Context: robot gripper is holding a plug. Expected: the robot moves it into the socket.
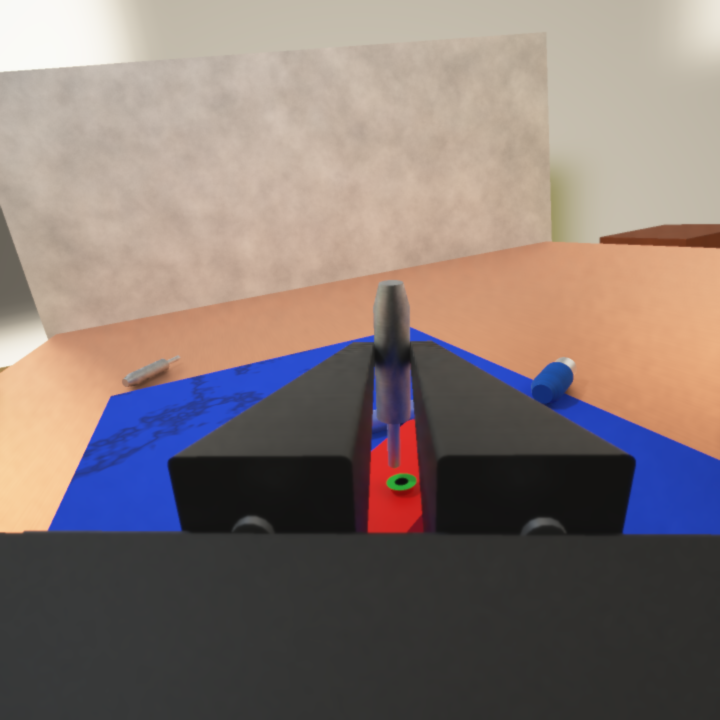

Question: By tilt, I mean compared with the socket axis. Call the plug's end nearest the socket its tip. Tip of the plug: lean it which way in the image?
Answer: Right
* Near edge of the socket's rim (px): (402, 485)
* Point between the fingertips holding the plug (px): (392, 350)
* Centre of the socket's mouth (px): (401, 481)
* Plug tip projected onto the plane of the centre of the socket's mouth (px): (395, 476)

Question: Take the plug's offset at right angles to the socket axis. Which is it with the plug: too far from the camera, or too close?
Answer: Too far from the camera, 3 mm.

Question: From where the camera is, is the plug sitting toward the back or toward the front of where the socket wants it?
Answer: back
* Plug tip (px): (394, 465)
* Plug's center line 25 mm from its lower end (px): (393, 395)
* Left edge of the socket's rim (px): (394, 482)

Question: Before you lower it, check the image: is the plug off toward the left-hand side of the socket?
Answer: Yes
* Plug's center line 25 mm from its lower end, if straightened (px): (384, 394)

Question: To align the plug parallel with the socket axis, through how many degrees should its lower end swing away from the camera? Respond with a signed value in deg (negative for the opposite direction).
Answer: -4

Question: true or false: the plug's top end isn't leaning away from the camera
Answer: true
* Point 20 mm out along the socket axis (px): (393, 424)
